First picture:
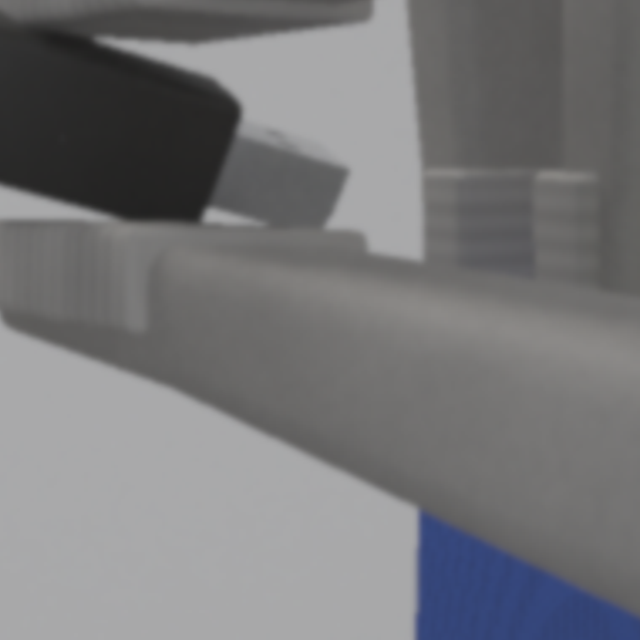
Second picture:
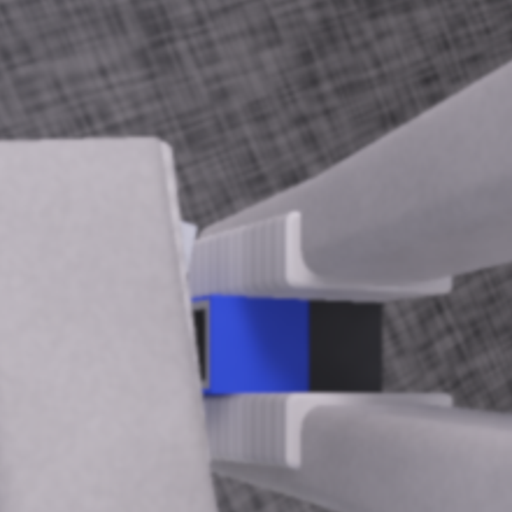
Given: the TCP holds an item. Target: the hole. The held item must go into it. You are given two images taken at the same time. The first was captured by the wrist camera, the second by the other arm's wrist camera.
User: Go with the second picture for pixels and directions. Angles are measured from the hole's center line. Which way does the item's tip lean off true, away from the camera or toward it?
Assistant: Away

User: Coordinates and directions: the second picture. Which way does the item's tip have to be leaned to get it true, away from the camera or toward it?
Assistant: Toward

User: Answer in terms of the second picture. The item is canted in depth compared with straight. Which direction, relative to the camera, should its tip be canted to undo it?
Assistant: Toward the camera

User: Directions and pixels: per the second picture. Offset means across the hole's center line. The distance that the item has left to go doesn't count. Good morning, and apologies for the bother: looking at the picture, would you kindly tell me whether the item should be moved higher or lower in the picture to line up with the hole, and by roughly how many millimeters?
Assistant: Lower, by 9.6 mm

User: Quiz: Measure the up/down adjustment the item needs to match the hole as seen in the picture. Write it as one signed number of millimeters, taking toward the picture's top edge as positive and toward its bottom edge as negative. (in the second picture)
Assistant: -9.6 mm

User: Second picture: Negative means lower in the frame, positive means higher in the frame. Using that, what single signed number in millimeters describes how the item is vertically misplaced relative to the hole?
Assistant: +9.6 mm

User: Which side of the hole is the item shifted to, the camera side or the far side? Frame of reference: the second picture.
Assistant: The camera side, 16.0 mm.

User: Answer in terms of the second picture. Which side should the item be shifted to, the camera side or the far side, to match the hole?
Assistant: The far side, 16.0 mm.

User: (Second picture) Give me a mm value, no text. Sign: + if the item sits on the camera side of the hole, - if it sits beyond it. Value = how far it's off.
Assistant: 16.0

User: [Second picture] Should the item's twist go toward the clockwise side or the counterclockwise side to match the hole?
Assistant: counterclockwise
